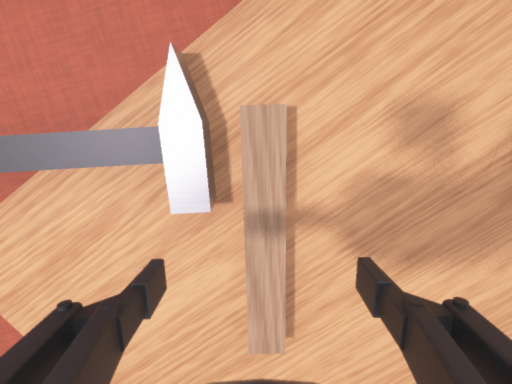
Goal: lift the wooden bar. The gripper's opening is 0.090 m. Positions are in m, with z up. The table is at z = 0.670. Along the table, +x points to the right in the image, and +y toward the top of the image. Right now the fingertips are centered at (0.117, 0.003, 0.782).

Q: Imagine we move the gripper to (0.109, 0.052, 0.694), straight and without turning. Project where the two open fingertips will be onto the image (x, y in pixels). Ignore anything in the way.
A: (187, 153) and (309, 151)

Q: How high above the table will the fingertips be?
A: 0.024 m

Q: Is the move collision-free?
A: No
